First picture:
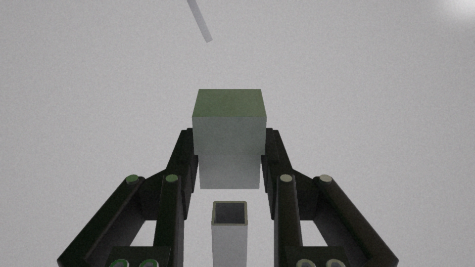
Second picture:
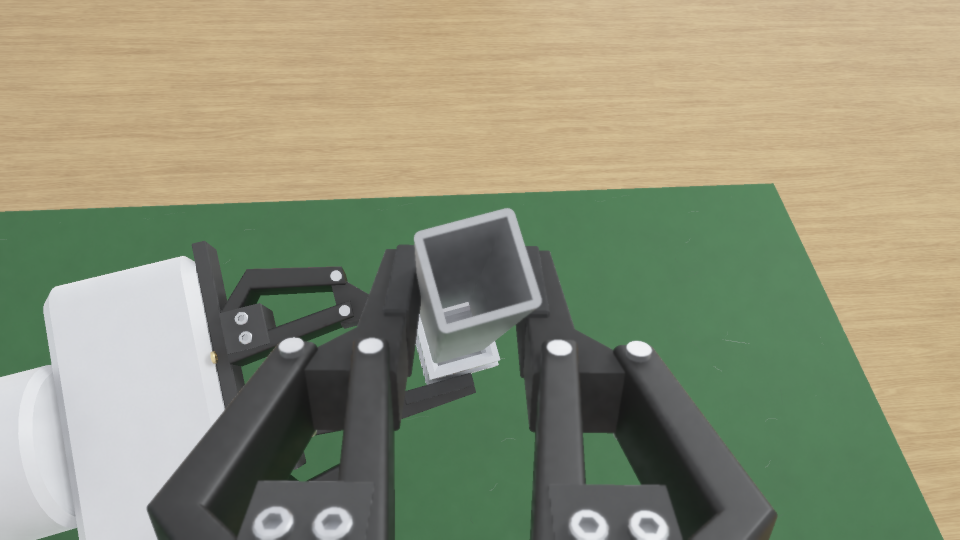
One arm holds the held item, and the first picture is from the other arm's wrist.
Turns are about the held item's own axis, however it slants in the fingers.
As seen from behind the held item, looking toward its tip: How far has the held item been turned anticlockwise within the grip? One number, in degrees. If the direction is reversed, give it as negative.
17
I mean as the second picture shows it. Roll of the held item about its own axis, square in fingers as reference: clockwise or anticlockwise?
Anticlockwise
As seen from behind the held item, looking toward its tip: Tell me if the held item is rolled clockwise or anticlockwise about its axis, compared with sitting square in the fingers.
Anticlockwise
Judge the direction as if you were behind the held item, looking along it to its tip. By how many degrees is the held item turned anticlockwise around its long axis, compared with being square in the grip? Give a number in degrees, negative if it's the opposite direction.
17
